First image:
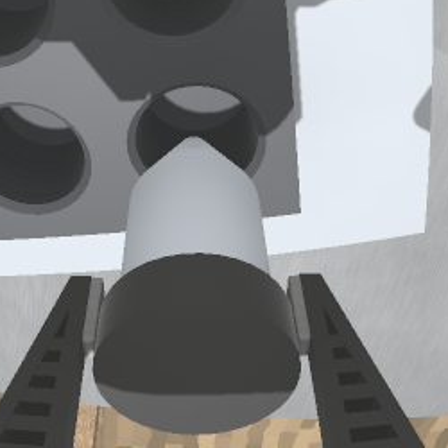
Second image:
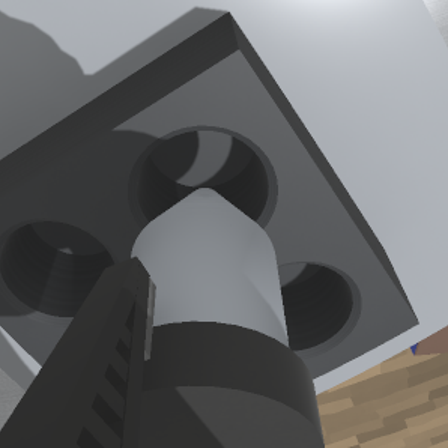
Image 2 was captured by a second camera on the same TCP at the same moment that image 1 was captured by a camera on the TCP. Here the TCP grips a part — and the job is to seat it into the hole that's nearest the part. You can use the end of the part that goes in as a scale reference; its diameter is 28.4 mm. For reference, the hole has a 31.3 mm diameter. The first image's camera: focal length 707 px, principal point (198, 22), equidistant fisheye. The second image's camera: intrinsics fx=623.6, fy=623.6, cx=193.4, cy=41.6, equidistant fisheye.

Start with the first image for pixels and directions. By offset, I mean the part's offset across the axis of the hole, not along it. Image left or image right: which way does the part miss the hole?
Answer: Image left

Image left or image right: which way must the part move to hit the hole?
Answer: Image right

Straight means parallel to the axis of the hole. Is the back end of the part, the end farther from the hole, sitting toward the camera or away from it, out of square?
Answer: Toward the camera

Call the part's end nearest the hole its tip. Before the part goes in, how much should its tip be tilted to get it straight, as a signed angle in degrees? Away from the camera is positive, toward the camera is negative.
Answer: -1.7°

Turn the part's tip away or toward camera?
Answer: toward
